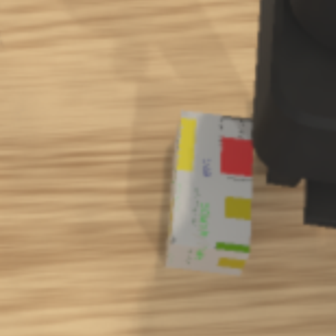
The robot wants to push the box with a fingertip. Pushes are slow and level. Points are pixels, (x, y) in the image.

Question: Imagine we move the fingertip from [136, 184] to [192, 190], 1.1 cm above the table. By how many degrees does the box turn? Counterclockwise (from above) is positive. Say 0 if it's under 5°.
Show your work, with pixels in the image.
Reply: In the image, it goes mostly right.
The center of mass is at [210, 191].
The push's line passes through the center of mass.
Pushing right, through the center of mass, slides it with almost no turn.
Answer: 0
